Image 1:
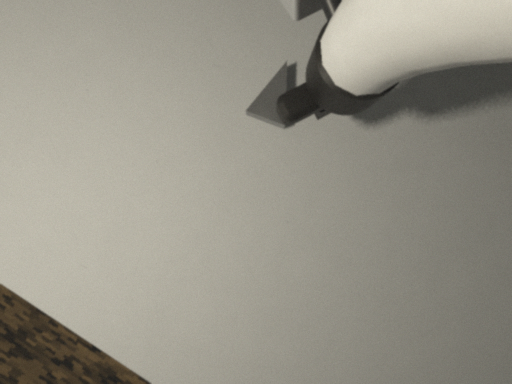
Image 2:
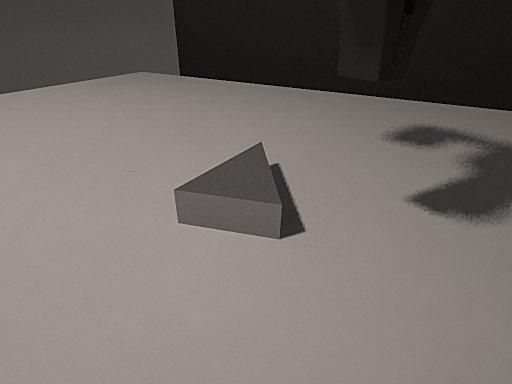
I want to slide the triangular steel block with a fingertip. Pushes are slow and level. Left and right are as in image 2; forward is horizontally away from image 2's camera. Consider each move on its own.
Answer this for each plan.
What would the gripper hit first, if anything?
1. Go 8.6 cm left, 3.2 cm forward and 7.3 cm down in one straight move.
The triangular steel block
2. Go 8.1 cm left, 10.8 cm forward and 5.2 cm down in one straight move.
Nothing
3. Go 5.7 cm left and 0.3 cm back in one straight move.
Nothing
